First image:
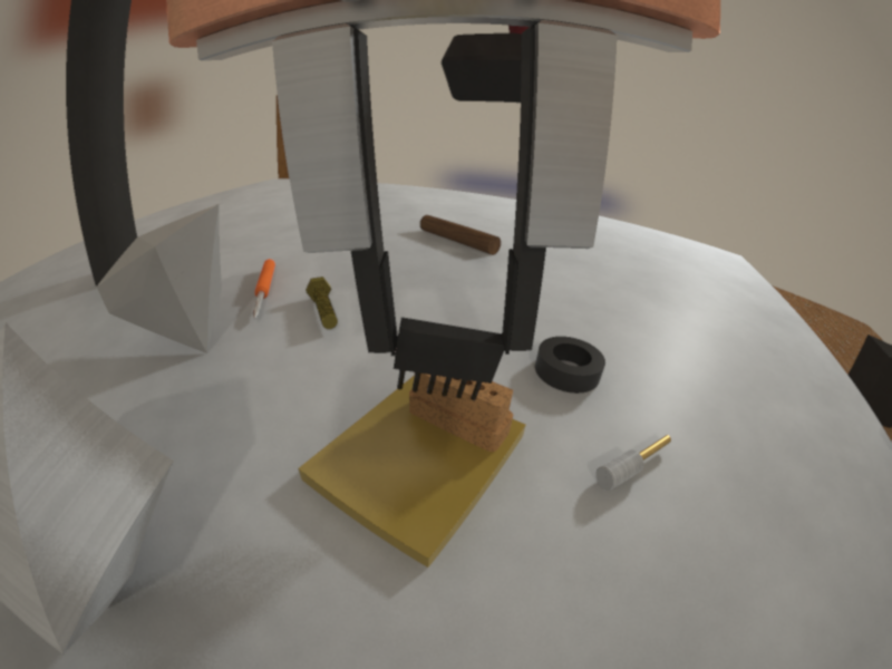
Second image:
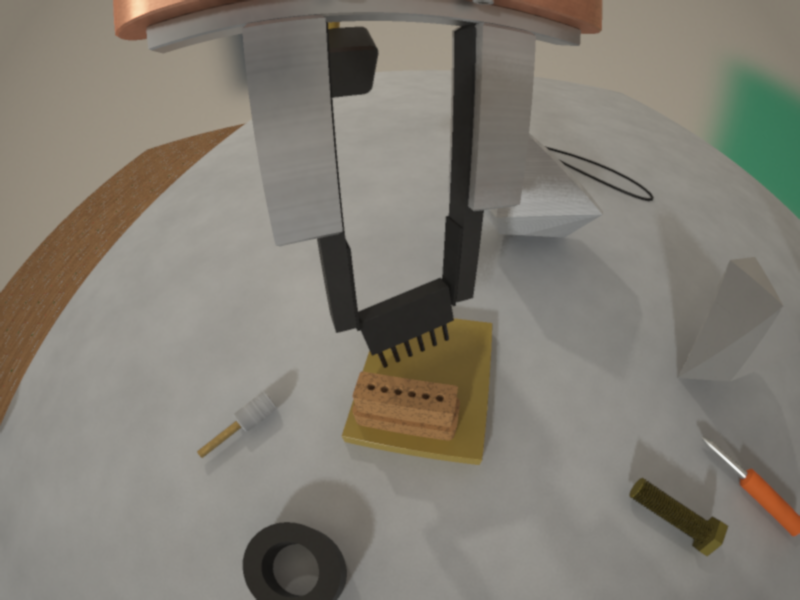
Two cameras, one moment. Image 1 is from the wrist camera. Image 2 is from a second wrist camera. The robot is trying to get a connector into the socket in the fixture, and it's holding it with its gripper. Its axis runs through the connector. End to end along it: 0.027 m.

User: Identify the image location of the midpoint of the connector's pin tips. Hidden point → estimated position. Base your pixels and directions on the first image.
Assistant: [436, 393]
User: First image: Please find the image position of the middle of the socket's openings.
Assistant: [462, 379]
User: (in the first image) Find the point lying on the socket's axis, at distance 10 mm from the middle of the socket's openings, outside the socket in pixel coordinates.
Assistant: [465, 357]
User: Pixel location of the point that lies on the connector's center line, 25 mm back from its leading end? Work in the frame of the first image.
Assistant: [451, 337]
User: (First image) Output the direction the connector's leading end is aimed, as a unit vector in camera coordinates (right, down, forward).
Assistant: [-0.19, 0.77, 0.61]
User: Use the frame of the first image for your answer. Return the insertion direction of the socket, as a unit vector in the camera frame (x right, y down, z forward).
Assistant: [-0.06, 0.86, 0.51]
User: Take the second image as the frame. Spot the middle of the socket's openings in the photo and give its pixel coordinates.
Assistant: [405, 392]
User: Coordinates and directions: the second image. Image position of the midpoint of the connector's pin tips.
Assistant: [416, 352]
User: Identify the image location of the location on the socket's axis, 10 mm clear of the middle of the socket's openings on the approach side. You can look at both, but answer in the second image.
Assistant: [404, 378]
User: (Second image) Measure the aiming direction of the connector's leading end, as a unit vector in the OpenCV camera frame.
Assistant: [0.22, 0.73, 0.65]
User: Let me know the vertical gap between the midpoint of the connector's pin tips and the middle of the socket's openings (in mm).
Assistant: 3 mm
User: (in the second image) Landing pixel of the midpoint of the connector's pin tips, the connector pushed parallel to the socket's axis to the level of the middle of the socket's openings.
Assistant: [416, 357]
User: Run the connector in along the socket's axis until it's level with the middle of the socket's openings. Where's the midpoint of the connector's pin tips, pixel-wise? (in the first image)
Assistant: [436, 400]
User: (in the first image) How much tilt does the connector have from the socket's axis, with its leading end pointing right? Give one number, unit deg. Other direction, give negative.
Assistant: -8
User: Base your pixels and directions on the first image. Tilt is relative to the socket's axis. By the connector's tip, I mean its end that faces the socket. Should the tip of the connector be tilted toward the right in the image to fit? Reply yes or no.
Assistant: yes
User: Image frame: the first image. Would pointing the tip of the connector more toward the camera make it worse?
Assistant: No
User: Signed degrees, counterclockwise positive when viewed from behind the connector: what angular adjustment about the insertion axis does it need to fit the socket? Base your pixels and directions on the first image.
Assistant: -33
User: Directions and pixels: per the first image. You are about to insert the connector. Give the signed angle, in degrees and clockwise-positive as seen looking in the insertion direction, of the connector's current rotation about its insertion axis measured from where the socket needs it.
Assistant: -33°
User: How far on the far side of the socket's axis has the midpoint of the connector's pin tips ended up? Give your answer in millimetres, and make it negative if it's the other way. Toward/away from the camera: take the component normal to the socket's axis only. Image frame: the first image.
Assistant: -13
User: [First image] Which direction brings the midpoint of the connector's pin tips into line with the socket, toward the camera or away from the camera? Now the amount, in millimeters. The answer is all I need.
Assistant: away, 13 mm
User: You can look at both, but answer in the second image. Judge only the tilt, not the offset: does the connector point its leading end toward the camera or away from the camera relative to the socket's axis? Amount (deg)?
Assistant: toward, 4°
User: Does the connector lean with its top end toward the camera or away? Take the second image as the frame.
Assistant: away
